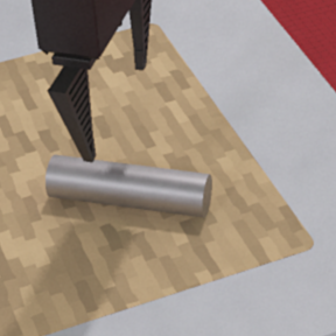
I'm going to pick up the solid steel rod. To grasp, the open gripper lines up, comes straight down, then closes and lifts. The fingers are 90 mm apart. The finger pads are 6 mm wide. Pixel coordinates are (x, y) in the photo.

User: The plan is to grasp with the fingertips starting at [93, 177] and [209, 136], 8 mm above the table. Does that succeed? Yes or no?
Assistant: No
